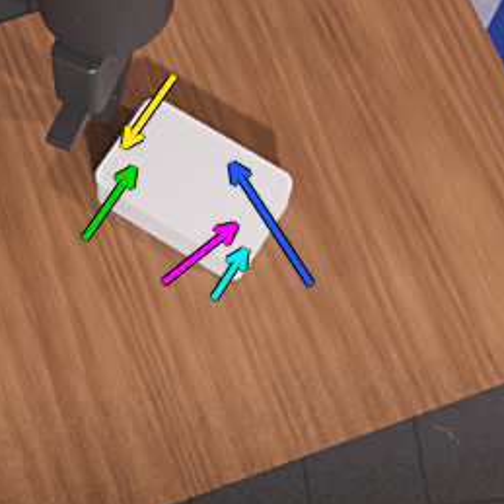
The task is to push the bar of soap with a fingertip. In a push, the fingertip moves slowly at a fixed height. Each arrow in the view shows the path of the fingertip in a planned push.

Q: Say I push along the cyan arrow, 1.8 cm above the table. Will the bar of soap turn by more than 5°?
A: Yes.
